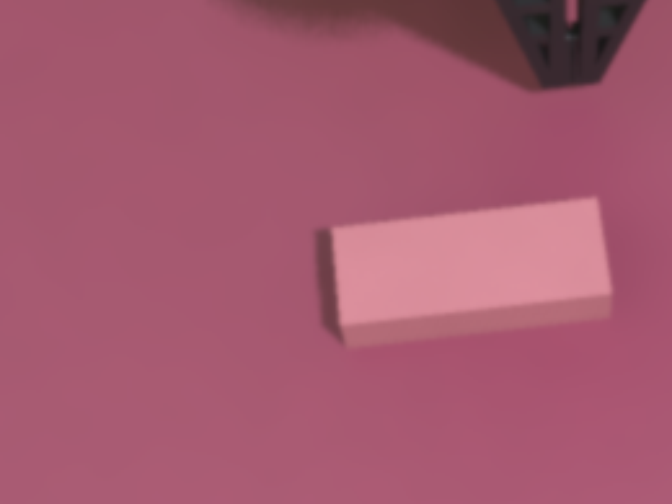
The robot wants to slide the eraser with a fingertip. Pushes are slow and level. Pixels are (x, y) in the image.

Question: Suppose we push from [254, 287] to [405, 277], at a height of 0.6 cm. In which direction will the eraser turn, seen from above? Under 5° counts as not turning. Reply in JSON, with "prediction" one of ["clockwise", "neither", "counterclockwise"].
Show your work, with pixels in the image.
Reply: In the image, it goes mostly right.
The center of mass is at [471, 273].
The push's line passes through the center of mass.
Pushing right, through the center of mass, slides it with almost no turn.
Answer: {"prediction": "neither"}
